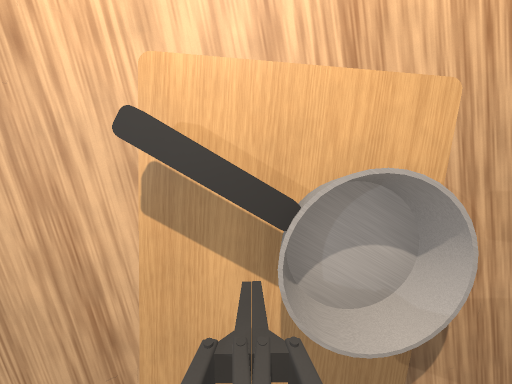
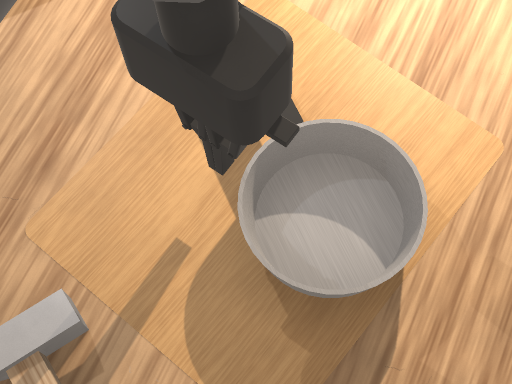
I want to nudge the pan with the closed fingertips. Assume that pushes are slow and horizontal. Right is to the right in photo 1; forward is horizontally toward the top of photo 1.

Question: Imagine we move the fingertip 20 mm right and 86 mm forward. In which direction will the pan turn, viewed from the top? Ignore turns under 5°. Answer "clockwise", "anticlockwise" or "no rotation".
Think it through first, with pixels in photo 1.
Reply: The push goes from [251, 291] to [280, 174].
In photo 1, it goes mostly up.
The center of mass is at [348, 246]. Projected to the push's height, it's at [361, 257].
The push's line passes left of the center of mass.
Pushing up, left of the center of mass, turns it clockwise.
Answer: clockwise

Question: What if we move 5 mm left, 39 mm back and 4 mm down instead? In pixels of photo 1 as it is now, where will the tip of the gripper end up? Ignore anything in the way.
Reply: [245, 334]

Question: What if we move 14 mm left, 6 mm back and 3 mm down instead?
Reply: [233, 296]

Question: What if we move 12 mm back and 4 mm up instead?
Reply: [251, 309]

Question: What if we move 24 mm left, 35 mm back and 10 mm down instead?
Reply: [222, 323]

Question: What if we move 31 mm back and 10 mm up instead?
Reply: [251, 339]
